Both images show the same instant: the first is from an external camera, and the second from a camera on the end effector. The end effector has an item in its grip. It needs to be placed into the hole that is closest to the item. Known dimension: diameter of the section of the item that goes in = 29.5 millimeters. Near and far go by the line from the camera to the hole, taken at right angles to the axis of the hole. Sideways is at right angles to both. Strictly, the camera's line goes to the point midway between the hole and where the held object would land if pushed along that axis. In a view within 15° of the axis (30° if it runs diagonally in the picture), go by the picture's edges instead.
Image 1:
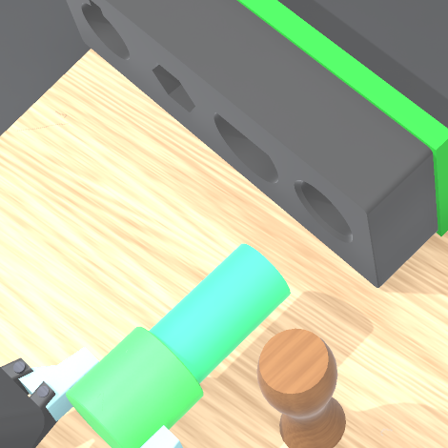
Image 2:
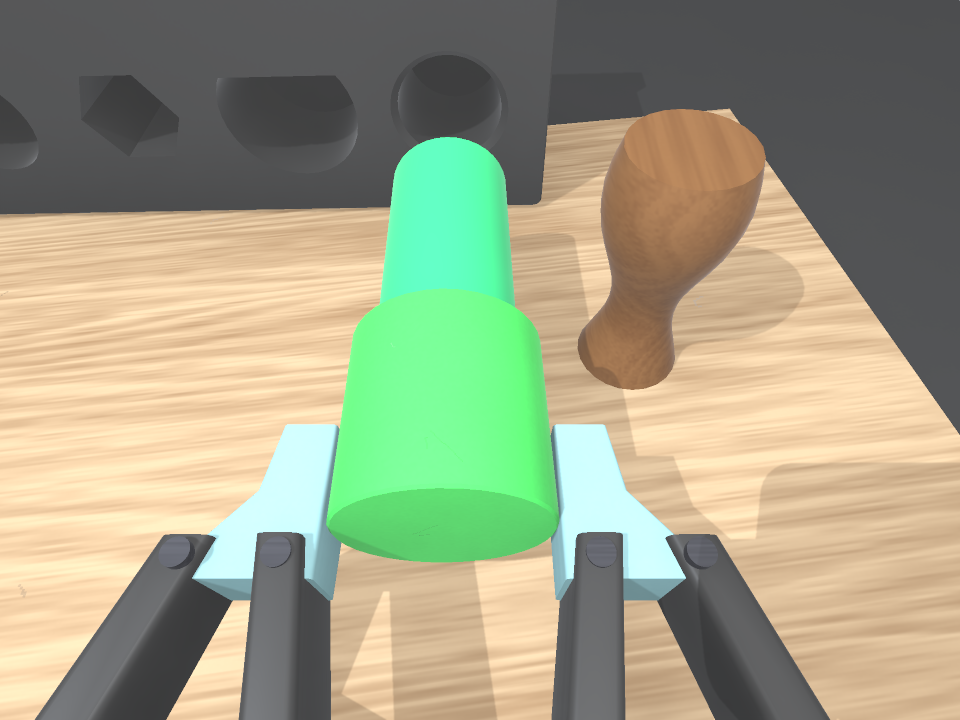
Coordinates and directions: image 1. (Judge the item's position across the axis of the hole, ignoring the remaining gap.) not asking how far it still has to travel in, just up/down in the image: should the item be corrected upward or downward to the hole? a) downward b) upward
b
